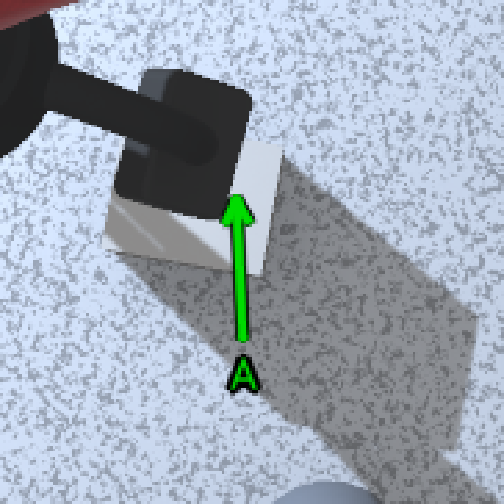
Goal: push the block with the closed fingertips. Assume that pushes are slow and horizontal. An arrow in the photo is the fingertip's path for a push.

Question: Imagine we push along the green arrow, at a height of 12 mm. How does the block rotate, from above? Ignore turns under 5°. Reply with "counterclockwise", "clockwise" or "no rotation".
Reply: counterclockwise
